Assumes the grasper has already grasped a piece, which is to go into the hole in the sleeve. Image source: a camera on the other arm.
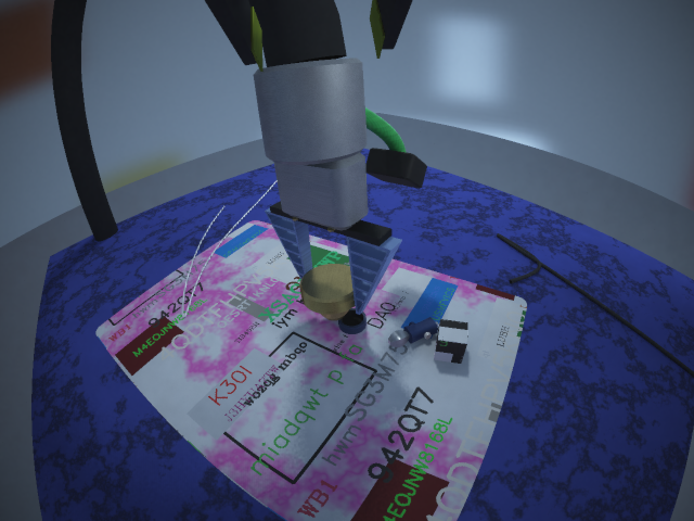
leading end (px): (334, 313)
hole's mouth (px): (352, 317)
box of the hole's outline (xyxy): [341, 310, 363, 325]
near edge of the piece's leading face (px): (335, 320)
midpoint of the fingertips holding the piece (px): (334, 300)
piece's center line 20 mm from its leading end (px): (332, 296)
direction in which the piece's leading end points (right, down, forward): [0.07, 0.82, 0.56]
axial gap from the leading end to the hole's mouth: 3 mm
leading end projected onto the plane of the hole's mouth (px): (334, 316)
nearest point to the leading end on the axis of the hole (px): (351, 314)
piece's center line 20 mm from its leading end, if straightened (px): (332, 296)

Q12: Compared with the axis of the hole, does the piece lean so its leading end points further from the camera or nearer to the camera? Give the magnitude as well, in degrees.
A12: 1° nearer

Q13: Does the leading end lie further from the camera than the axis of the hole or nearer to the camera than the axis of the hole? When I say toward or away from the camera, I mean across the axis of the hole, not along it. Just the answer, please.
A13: further

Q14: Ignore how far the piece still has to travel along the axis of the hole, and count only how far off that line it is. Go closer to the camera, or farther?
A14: Closer.

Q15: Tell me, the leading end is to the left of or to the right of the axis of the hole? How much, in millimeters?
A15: 15 mm left

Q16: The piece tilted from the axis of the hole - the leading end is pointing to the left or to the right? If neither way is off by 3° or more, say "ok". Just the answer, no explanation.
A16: ok

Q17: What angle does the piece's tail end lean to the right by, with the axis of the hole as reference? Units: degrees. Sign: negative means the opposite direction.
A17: -1
